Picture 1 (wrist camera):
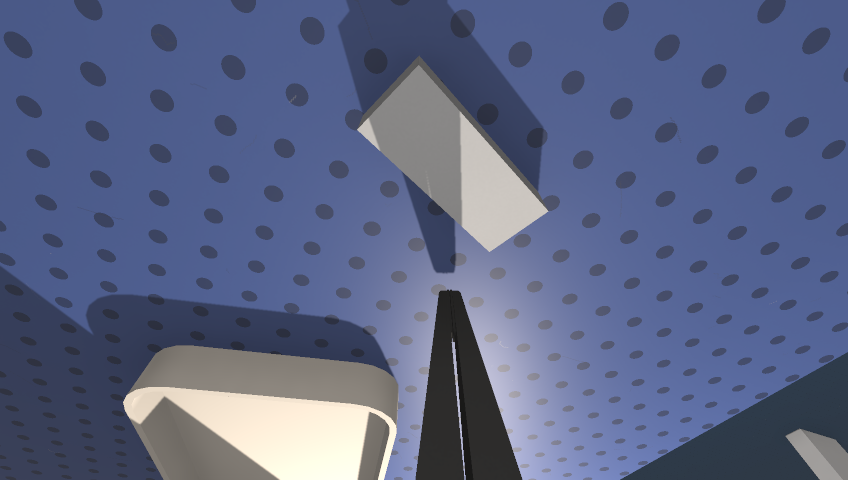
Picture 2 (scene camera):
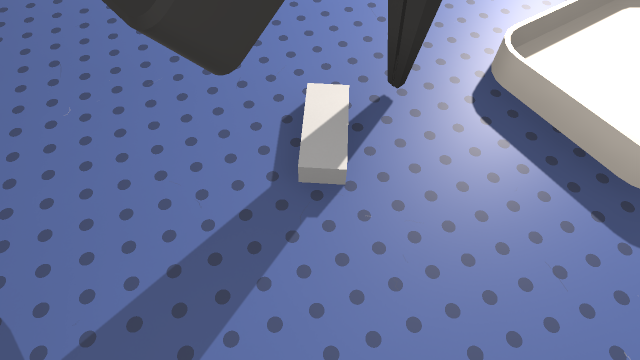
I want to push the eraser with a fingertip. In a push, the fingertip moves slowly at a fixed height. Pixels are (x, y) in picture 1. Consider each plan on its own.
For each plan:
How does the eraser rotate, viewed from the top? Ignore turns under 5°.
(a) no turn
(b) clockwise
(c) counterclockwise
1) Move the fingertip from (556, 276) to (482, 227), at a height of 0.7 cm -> b
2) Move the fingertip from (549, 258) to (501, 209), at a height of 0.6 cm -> a
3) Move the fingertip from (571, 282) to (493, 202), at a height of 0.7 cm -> a
